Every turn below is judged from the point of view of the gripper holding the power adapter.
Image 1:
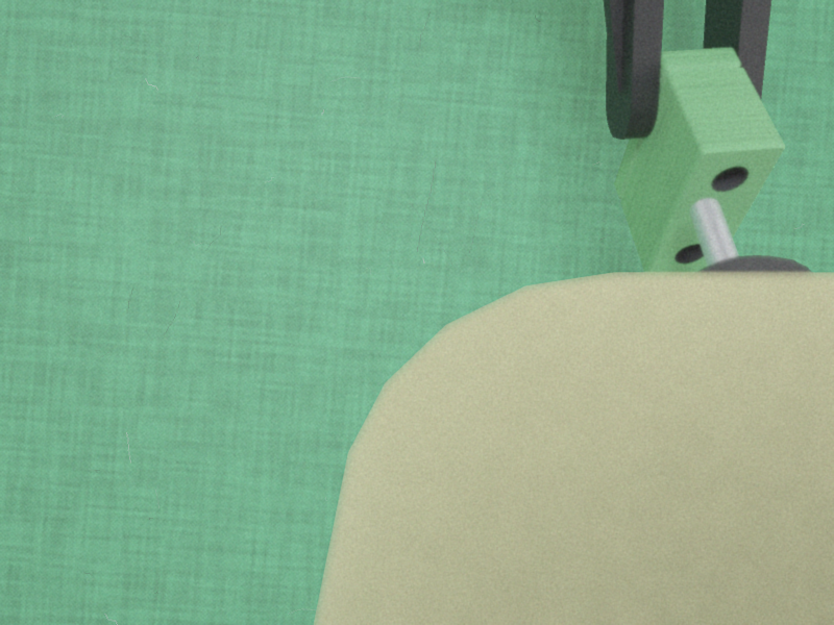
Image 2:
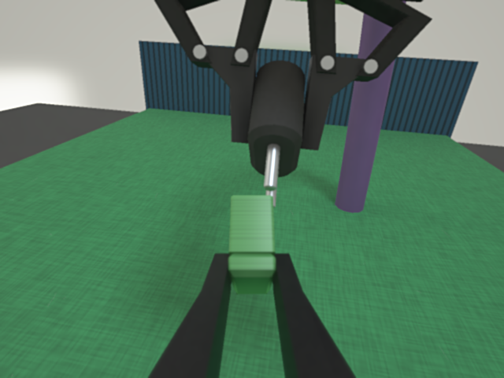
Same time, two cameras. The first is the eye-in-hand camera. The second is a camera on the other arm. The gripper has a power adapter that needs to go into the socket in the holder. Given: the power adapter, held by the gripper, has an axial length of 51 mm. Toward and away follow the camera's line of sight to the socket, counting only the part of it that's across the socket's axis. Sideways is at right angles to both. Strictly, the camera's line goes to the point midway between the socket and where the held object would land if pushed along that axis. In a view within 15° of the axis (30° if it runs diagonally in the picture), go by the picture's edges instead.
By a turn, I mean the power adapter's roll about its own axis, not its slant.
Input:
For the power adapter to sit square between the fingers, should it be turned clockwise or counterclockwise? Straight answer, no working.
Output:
Counterclockwise
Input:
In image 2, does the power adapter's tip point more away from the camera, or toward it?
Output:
Toward
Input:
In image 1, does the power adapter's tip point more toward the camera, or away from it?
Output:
Away
